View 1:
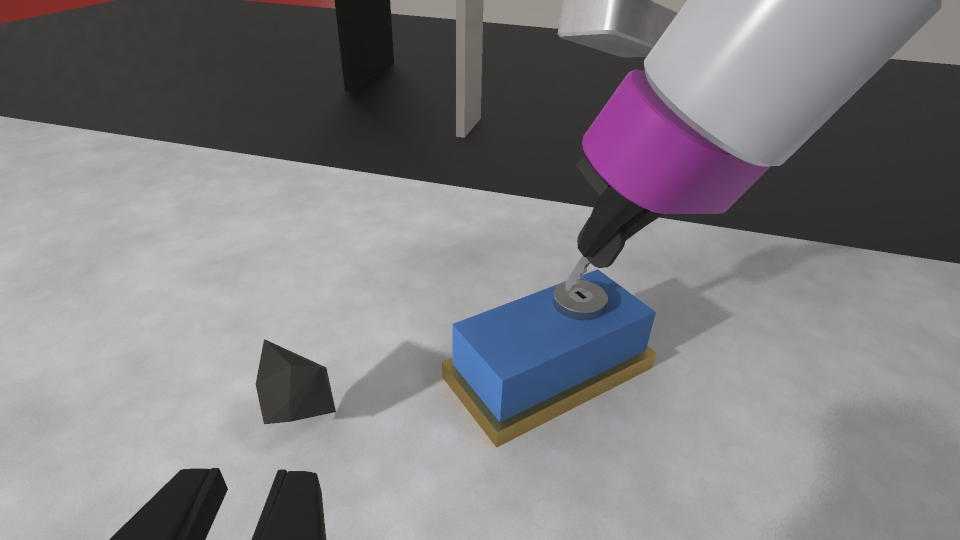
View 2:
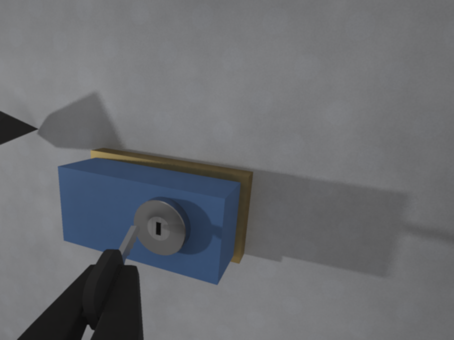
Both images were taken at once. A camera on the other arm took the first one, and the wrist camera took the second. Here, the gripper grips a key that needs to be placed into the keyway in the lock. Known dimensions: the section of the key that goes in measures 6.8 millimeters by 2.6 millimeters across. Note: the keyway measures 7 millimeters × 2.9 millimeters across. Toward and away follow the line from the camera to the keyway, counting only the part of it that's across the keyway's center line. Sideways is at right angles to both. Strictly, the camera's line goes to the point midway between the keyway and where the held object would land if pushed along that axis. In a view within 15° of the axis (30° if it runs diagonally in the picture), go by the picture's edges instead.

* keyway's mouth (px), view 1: [580, 295]
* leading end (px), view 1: [568, 290]
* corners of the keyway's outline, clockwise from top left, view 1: [574, 292], [578, 290], [587, 297], [582, 299]
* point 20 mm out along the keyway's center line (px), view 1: [585, 264]
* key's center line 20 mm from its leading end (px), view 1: [586, 262]
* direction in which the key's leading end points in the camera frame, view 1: [-0.39, 0.74, 0.54]
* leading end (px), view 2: [136, 227]
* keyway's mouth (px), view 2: [158, 228]
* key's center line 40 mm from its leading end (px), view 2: [100, 300]
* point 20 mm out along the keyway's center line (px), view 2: [133, 248]
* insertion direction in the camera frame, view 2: [0.30, -0.22, 0.93]
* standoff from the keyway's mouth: 5.4 mm
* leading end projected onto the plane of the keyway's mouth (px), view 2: [143, 222]
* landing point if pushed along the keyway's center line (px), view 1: [567, 298]
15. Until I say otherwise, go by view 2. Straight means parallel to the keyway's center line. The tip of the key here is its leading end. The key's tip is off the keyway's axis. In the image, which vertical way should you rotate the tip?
Down
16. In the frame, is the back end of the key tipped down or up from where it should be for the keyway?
down
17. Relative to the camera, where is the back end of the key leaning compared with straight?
Toward the camera
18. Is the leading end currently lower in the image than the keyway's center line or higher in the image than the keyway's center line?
higher
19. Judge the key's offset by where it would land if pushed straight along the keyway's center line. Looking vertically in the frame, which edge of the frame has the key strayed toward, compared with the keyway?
The top edge
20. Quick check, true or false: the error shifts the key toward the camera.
False
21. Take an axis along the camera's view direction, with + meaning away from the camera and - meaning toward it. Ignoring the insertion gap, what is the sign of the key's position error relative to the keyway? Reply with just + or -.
+
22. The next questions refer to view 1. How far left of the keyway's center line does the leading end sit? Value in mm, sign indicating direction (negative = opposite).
+7.0
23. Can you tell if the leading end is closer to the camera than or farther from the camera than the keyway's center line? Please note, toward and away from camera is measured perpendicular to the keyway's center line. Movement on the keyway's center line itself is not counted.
closer
